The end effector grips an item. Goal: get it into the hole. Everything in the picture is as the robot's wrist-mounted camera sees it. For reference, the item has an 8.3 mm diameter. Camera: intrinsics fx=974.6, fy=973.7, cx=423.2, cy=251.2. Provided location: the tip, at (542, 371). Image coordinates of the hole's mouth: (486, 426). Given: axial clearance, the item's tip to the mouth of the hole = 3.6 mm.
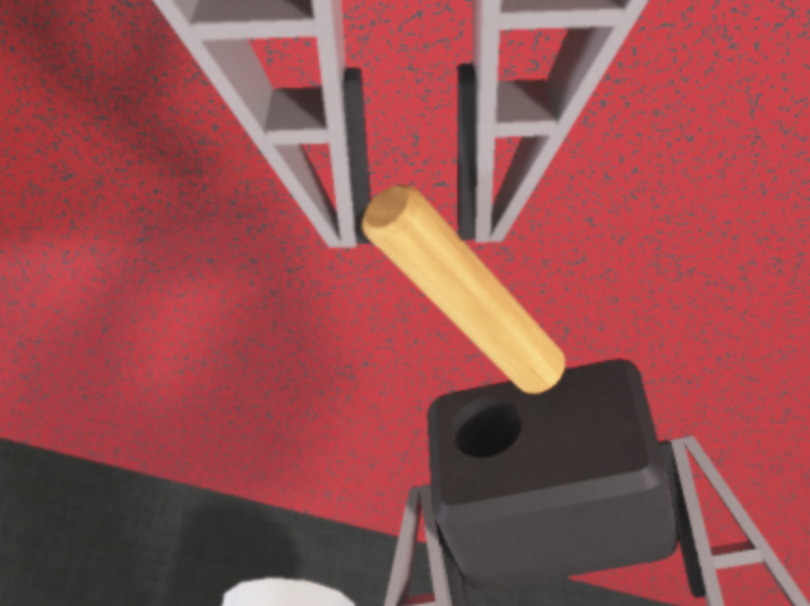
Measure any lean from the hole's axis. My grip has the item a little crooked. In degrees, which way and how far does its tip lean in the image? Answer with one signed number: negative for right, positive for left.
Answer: -17°
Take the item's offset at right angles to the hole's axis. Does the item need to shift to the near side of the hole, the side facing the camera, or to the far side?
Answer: near
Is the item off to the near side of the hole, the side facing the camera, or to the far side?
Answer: far
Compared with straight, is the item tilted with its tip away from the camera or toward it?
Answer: It's tilted with its tip away from the camera.
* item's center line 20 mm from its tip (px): (477, 302)
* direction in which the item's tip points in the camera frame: [0.52, 0.54, 0.66]
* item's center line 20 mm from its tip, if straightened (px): (514, 279)
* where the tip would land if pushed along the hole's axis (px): (546, 385)
